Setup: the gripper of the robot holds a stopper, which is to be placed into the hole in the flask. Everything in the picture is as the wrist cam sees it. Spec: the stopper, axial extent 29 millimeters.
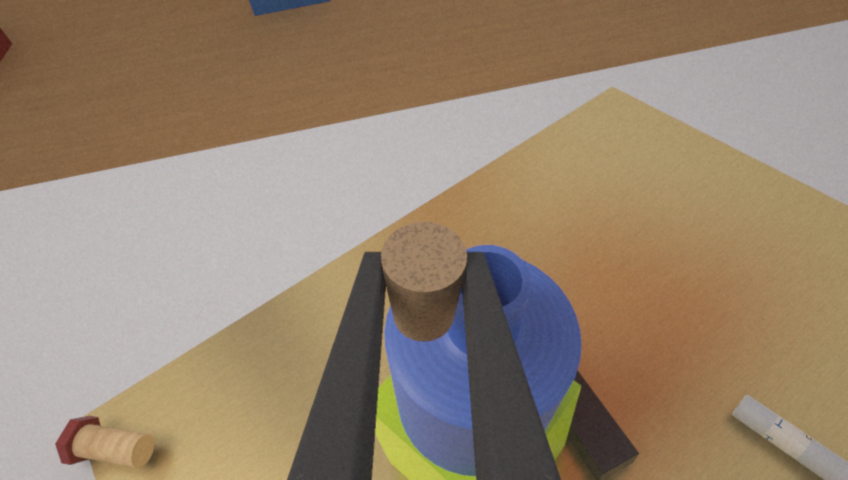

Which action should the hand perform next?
Move the stopper 18.4 mm right and 14.1 mm away from the camera. Then slide it straight in.
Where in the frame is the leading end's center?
[423, 313]
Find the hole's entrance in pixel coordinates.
[489, 279]
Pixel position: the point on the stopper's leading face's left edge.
[393, 311]
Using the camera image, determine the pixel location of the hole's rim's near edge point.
[488, 308]
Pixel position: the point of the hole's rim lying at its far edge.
[489, 252]
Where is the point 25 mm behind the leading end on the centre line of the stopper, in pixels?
[423, 264]
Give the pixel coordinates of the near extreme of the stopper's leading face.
[421, 341]
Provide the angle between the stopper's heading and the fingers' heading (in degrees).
75°
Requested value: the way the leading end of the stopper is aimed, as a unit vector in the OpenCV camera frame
[0.00, 0.60, 0.80]
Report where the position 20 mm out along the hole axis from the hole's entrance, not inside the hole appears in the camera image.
[494, 240]
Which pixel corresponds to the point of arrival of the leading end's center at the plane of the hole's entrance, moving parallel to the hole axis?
[424, 317]
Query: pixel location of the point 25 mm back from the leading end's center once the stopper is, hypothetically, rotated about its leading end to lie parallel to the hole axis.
[420, 265]
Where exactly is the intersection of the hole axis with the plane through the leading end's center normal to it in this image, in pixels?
[489, 274]
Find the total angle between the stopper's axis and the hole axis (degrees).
2°
